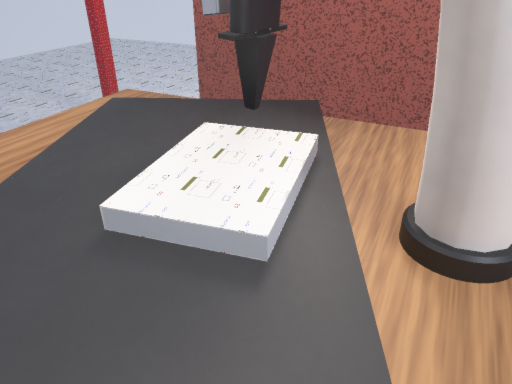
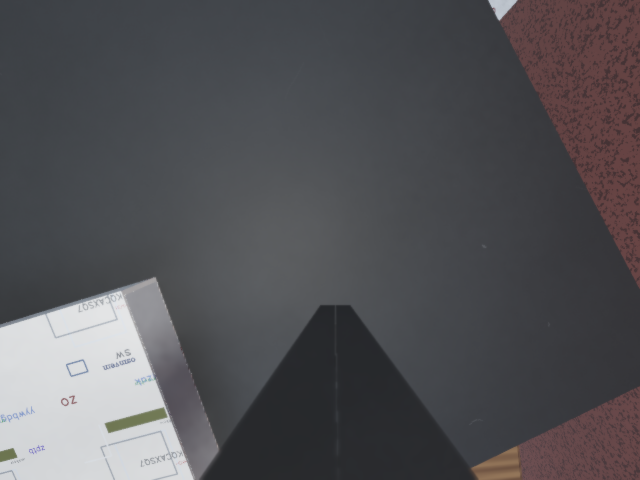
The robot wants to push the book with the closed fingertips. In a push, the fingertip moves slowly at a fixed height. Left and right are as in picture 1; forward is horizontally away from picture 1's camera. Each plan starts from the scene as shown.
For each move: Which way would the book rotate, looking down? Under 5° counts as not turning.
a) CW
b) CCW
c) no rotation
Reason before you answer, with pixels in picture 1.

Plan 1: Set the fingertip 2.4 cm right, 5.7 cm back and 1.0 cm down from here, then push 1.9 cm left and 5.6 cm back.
Center of mass: (228, 174)
Path: (269, 129) to (255, 146)
Looking along the push, its line passes 0.2 cm left of the center of mass.
That leaves almost no lever to turn it.
Answer: c

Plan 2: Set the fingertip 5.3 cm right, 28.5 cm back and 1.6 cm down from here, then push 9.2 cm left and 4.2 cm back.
Center of mass: (228, 174)
Path: (313, 233) to (192, 268)
Looking along the push, its line passes 12.0 cm left of the center of mass.
Pushing on the left turns it clockwise.
Answer: a
